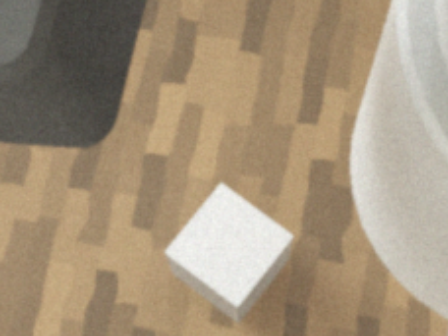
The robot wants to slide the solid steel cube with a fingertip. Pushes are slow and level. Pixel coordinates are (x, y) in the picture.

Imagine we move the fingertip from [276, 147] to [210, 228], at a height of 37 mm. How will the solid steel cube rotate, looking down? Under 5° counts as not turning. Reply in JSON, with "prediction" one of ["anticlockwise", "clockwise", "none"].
{"prediction": "anticlockwise"}
